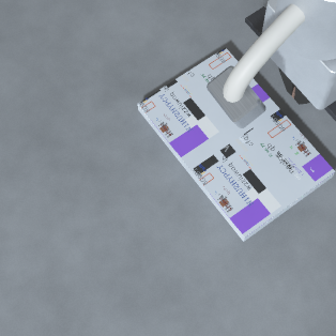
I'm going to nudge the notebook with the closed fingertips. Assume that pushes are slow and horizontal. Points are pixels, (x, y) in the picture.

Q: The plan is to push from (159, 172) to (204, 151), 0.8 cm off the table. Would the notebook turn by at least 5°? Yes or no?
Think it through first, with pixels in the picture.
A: In the picture, it goes mostly right.
The center of mass is at (234, 140).
The push's line passes through the center of mass.
Pushing right, through the center of mass, slides it with almost no turn.
Answer: No
